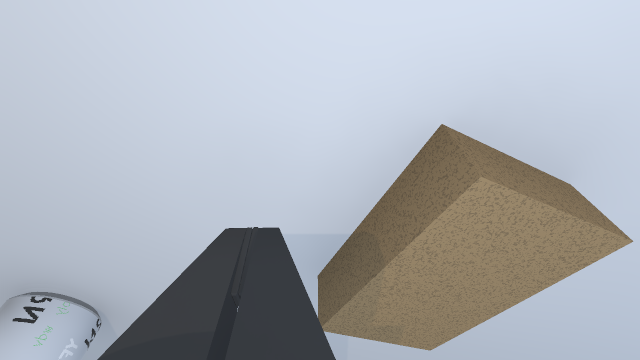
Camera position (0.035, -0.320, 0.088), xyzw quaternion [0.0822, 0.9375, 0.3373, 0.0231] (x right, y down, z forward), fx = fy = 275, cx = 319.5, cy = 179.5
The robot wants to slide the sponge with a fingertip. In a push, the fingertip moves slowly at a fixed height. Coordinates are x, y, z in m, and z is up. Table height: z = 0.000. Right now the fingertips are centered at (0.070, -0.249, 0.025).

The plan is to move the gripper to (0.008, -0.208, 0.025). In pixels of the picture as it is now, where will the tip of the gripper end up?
(425, 277)

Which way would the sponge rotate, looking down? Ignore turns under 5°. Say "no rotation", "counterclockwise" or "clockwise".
no rotation

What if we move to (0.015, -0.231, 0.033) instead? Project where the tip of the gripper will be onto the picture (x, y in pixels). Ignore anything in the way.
(415, 264)

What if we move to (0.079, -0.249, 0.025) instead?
(229, 236)

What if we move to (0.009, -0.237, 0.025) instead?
(428, 234)
